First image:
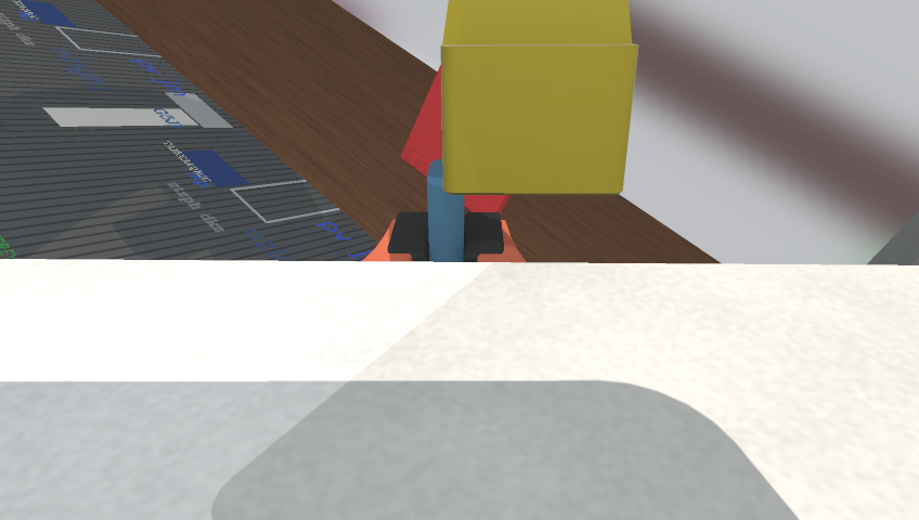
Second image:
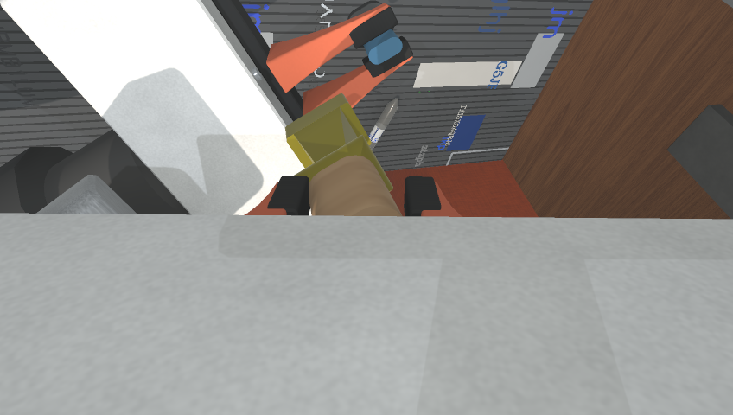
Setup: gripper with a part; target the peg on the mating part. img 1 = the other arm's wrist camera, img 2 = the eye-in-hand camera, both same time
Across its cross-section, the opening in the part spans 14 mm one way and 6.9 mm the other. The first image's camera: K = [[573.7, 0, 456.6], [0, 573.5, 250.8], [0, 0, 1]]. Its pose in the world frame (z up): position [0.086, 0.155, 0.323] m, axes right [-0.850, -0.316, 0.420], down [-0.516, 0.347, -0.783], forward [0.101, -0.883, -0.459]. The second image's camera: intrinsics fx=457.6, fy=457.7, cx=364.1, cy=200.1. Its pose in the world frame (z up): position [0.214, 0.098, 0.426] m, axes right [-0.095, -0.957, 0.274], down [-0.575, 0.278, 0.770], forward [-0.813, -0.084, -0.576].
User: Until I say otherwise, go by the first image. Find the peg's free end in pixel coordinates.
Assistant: (446, 171)

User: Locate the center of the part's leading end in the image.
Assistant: (523, 164)

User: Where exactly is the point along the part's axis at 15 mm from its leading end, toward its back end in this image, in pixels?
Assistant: (529, 27)

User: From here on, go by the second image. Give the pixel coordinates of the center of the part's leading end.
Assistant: (325, 129)

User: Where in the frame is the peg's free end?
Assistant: (385, 50)

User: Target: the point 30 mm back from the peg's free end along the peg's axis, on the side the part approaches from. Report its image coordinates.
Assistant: (397, 71)

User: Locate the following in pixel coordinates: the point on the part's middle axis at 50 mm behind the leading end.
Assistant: (345, 184)

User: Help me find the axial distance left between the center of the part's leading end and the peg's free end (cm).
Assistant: 1.37 cm

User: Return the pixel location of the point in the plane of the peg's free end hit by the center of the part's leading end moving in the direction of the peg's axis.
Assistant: (324, 116)

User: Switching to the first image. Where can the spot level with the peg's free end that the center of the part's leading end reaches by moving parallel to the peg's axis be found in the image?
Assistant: (518, 265)

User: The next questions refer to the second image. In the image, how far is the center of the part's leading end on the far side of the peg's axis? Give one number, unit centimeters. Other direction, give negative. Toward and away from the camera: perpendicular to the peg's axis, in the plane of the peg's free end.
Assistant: 1.93

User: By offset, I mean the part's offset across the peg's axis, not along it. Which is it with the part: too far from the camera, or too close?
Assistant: Too far from the camera, 19.3 mm.

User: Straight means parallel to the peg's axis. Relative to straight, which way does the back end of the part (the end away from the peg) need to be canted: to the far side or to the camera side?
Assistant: Far side

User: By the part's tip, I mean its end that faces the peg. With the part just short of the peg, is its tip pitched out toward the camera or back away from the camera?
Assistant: Back away from the camera

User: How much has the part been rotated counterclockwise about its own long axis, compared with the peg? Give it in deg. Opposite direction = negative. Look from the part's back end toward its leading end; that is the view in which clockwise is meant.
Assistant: 0

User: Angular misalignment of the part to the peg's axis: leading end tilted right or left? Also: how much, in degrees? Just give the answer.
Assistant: Left, 6°

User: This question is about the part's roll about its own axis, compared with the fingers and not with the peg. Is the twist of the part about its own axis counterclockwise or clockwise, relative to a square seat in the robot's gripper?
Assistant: Counterclockwise

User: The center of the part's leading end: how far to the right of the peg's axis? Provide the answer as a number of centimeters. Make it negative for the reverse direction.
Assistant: -2.86

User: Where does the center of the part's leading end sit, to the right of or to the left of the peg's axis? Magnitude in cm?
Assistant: Left, 2.86 cm

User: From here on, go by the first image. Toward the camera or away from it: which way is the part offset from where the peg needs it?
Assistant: Toward

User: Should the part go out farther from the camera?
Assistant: Yes
